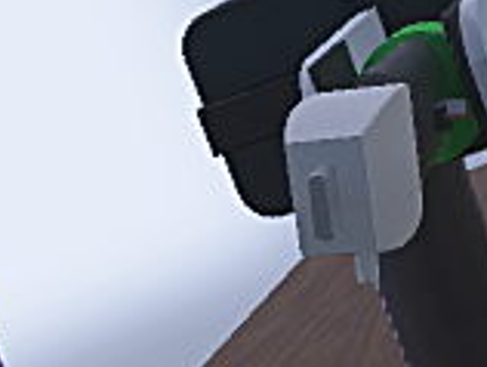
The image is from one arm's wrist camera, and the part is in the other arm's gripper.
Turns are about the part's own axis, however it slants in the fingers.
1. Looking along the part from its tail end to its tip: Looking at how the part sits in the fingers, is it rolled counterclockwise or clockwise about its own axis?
counterclockwise
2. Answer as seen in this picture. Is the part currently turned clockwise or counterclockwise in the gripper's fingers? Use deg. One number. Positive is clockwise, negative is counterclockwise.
13
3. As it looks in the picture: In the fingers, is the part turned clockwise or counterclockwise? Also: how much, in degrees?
clockwise, 13 degrees
